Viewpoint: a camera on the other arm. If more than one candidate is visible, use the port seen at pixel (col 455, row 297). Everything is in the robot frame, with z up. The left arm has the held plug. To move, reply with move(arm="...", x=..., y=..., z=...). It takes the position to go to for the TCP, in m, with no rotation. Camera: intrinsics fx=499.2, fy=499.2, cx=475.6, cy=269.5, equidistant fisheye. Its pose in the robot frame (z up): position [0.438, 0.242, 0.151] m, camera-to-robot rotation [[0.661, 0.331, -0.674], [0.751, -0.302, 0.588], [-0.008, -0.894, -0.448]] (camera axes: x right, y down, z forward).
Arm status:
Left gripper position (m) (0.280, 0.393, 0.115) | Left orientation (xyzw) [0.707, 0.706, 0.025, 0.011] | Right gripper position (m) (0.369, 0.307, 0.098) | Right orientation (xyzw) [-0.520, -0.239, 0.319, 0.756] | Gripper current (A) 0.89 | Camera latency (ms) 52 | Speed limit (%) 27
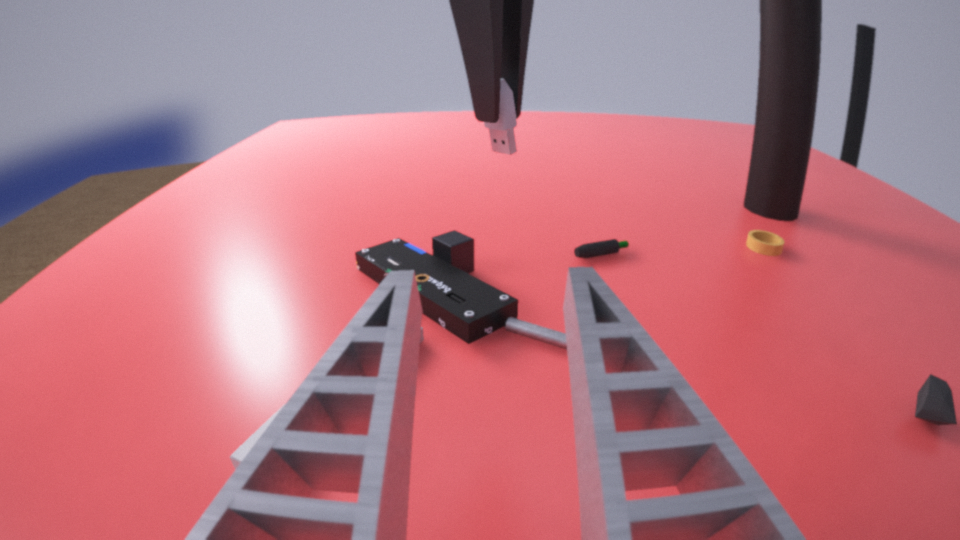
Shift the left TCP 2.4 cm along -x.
move(arm="left", x=0.256, y=0.393, z=0.115)
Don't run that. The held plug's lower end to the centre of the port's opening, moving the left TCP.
move(arm="left", x=0.249, y=0.388, z=0.029)
